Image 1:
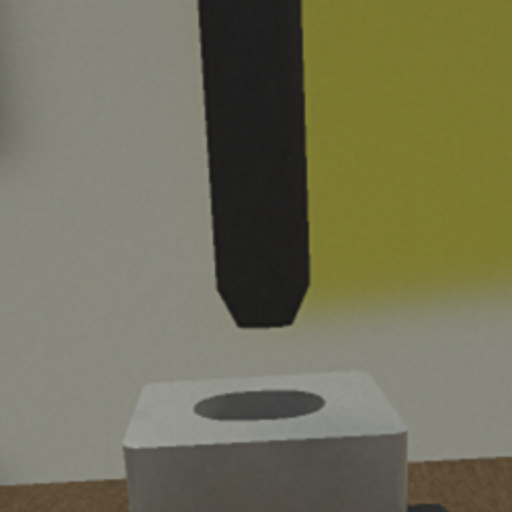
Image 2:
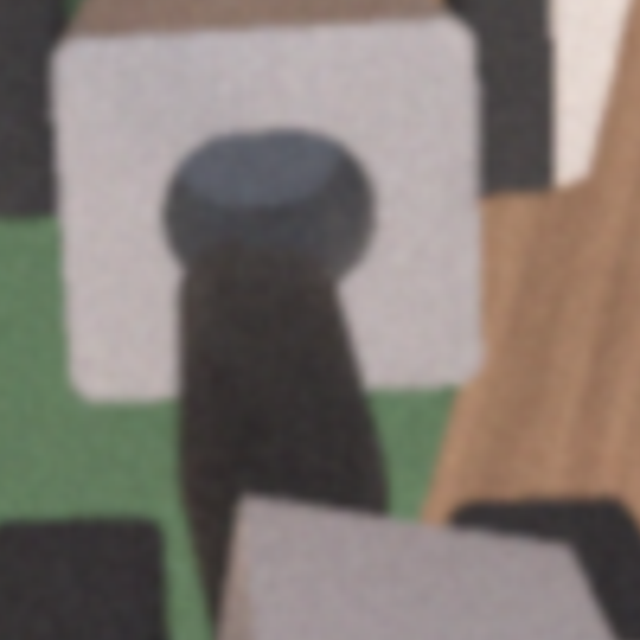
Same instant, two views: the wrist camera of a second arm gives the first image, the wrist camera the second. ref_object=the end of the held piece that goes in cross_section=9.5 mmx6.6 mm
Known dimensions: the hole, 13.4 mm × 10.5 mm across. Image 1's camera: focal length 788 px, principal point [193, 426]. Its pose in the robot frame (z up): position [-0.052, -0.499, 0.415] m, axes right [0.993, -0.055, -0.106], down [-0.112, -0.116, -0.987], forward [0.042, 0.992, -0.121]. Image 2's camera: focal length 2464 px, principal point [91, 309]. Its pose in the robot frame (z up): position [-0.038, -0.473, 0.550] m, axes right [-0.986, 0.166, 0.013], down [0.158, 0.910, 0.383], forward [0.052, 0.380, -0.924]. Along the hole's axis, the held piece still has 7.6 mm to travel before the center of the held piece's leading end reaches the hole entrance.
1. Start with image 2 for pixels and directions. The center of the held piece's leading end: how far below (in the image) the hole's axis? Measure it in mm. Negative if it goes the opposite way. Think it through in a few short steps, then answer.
Leading end at [256, 285], hole at [269, 214]
Gap along the axis ≈ 7.6 mm
Pushed straight in, it lands at [253, 261]
Its miss has a component of 47.5 px toward the bottom of the picture
Scale that way ≈ 15.91 px/mm
Offset = 47.5 / 15.91 = 3.0 mm
=> 3.0
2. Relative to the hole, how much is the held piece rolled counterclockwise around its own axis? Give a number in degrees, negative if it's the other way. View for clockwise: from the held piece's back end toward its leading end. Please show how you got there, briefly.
Across its leading end, its midline runs from [208, 278] to [304, 293]
Matched to the hole, that would run from [208, 288] to [304, 283]
So it's rolled about 12° clockwise
=> -12
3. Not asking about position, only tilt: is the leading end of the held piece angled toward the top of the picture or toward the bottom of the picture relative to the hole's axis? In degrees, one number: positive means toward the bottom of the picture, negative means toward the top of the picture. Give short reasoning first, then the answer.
Leading end at [256, 285]
50 mm back along its center line: [293, 565]
If it were straight, that would be at [287, 538]
The difference has a component of 26.8 px toward the bottom of the picture
At about 24.42 px/mm, that's 26.8 / 24.42 = 1.1 mm
Its back end leans asin(1.1 / 50) = 1° that way, so its leading end points toward the top of the picture
=> -1
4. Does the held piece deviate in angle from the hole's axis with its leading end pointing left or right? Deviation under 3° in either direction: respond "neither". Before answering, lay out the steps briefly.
Leading end at [256, 285]
50 mm back along its center line: [293, 565]
If it were straight, that would be at [287, 538]
The difference has a component of 7.2 px right
At about 25.56 px/mm, that's 7.2 / 25.56 = 0.3 mm
Its back end leans asin(0.3 / 50) = 0° that way
=> neither
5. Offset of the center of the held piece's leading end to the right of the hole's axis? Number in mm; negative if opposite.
-0.9
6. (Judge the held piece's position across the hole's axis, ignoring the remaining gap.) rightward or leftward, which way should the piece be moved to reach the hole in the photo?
rightward
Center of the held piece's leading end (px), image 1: [265, 325]
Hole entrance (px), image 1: [258, 404]
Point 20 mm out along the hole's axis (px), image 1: [249, 201]
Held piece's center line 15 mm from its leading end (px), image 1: [257, 171]
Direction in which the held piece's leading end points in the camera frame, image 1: [0.07, 0.96, 0.28]
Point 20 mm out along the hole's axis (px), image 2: [280, 277]
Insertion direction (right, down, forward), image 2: [0.04, -0.21, 0.98]
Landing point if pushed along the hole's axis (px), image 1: [268, 396]
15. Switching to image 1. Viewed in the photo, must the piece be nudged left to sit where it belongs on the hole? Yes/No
Yes
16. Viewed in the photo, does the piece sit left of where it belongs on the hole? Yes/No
No
